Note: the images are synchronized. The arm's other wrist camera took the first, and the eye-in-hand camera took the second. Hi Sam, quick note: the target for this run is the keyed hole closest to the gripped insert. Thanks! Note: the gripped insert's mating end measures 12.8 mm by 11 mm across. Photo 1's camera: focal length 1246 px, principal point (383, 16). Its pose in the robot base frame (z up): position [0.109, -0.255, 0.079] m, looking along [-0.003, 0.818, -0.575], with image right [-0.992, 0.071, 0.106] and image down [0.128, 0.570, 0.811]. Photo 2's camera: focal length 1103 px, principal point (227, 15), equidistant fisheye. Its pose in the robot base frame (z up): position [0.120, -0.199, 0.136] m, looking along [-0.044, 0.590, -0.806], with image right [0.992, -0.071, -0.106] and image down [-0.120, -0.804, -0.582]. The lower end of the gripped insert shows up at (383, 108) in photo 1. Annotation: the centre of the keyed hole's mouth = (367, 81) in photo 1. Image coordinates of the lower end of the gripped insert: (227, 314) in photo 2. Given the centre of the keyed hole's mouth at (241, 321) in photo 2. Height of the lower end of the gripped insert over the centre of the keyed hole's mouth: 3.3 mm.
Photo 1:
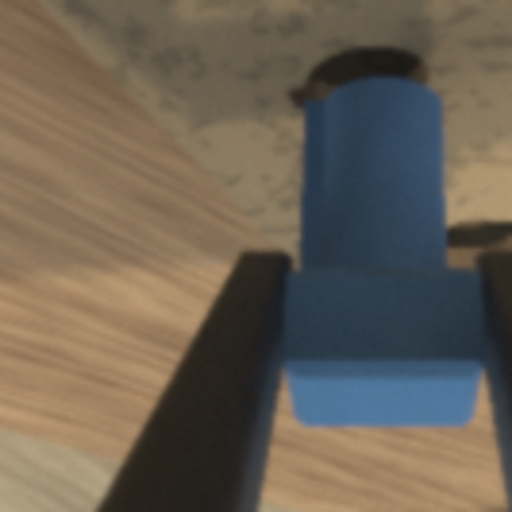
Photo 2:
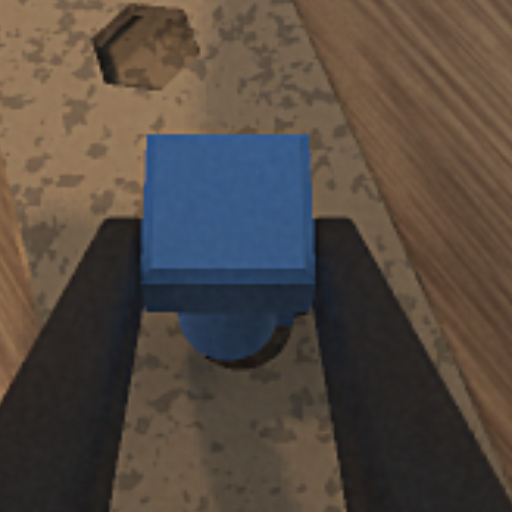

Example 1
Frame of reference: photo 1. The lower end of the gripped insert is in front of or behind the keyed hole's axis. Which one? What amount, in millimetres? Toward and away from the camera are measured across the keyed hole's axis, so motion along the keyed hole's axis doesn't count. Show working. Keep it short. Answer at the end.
Photo 1: tip at (383, 108), keyed hole at (367, 81)
Photo 2: tip at (227, 314), keyed hole at (241, 321)
Let g be the gap along the axis, d the offset away from photo 1's camera, and s the offset to the right in photo 1
s ≈ 1.2 mm
In photo 1 it looks 2.6 mm out along the axis: 0.85 g + 0.53 d = 2.6
In photo 2 it looks 1.1 mm out along the axis: 0.35 g + 0.92 d + 0.18 s = 1.1
Solving: g = 3.2 mm, d = -0.3 mm
Final answer: 0.3 mm in front
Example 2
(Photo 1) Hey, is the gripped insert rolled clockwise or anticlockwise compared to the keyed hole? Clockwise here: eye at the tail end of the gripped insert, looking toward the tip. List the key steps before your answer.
Across its tip, its midline runs from (315, 108) to (452, 108)
Matched to the keyed hole, that would run from (319, 118) to (450, 97)
So it's rolled about 18° clockwise
Final answer: clockwise
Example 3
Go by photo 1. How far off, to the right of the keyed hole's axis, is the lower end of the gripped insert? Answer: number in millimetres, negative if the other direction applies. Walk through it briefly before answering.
Tip at (383, 108), keyed hole at (367, 81)
Gap along the axis ≈ 3.3 mm
Pushed straight in, it lands at (380, 78)
Its miss has a component of 13.0 px to the right
Scale that way ≈ 10.56 px/mm
Offset = 13.0 / 10.56 = 1.2 mm
Final answer: 1.2
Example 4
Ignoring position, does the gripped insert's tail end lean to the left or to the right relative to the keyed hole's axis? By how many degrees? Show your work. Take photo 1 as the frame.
Tip at (383, 108)
20 mm back along its center line: (383, 316)
If it were straight, that would be at (409, 312)
The difference has a component of 25.6 px to the left
At about 11.9 px/mm, that's 25.6 / 11.9 = 2.2 mm
Its tail end leans asin(2.2 / 20) = 6° that way, so its tip points to the right
Final answer: 6 deg left
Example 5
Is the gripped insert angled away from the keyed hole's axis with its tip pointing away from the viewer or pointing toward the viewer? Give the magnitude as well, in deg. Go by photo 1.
1 deg toward
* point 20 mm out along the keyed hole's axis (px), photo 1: (390, 279)
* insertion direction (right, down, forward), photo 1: [-0.11, -0.81, 0.57]
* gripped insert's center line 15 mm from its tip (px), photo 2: (227, 258)
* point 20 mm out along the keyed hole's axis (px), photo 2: (222, 252)
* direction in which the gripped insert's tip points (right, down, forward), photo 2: [0.00, 0.61, 0.79]
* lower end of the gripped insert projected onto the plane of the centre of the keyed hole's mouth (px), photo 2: (230, 324)
